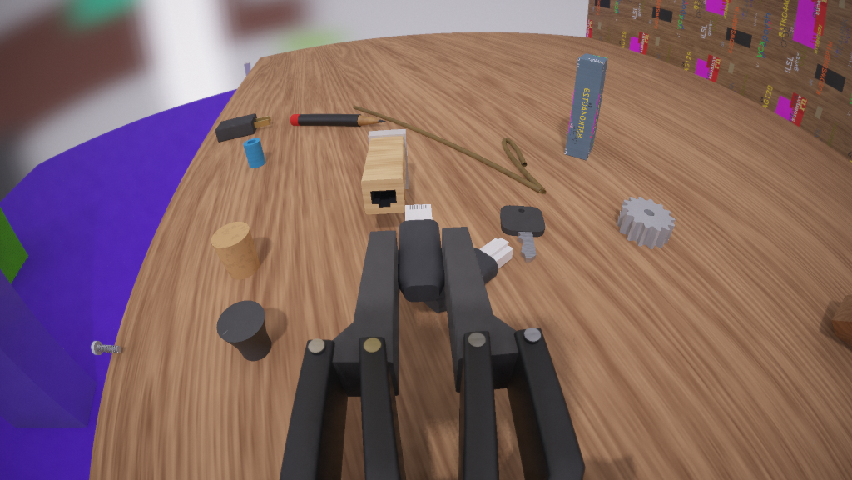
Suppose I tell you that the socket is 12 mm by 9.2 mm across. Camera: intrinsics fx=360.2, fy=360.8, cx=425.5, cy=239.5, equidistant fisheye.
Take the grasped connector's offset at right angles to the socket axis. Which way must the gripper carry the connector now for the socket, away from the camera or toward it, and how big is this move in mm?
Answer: Away from the camera, 4.1 mm.
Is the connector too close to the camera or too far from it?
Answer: Too close
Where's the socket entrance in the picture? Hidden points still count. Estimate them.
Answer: (383, 197)
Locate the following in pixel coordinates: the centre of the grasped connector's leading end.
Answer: (418, 210)
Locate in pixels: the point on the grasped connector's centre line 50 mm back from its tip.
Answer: (421, 290)
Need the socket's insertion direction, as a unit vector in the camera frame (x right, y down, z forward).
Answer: [-0.05, -0.63, 0.78]
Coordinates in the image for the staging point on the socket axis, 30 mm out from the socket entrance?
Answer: (380, 233)
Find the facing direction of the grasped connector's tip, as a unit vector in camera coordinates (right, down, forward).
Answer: [-0.04, -0.63, 0.78]
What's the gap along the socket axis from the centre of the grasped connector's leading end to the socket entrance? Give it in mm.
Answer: 17.4 mm
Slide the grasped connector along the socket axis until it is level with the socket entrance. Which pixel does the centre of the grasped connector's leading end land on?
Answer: (417, 190)
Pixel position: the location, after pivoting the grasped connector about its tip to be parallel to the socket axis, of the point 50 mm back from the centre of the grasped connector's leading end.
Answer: (422, 290)
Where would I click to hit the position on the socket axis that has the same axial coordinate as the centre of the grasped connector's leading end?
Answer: (381, 216)
